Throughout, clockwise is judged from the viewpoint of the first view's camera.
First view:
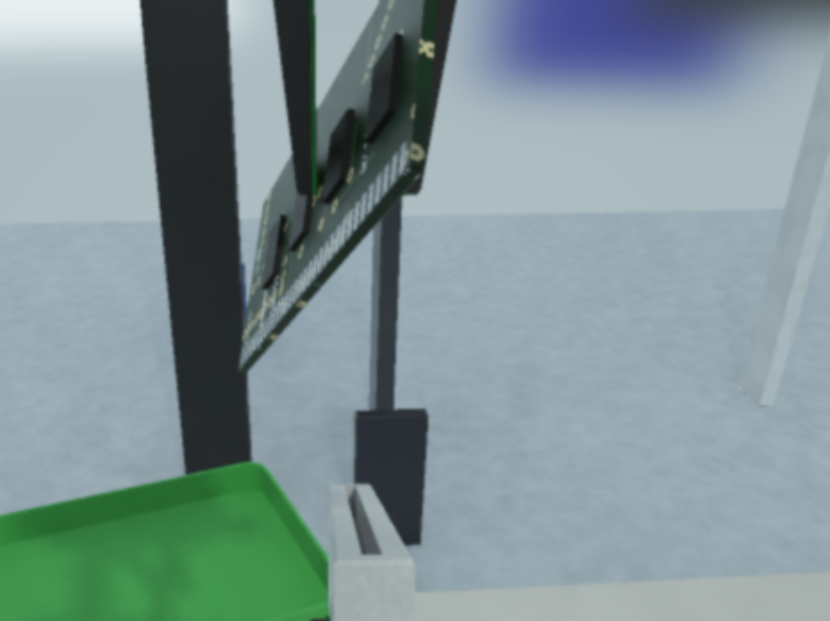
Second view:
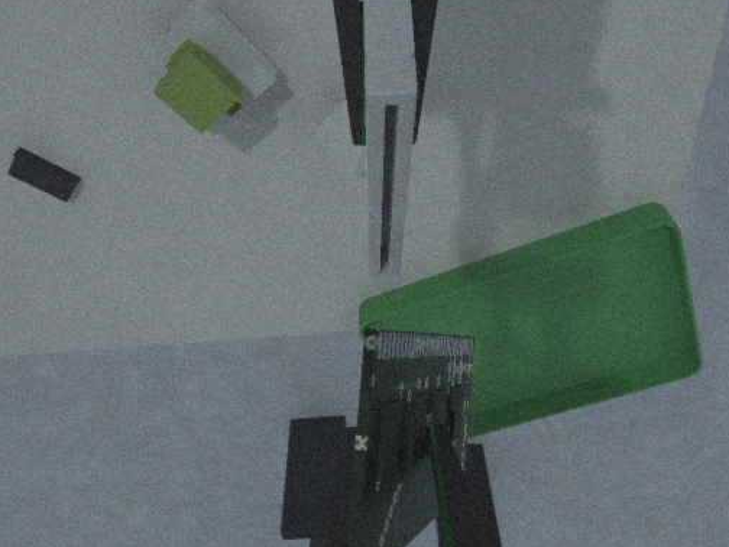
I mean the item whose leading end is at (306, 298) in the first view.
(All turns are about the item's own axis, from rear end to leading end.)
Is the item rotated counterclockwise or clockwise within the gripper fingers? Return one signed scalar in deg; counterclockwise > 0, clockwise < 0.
-21
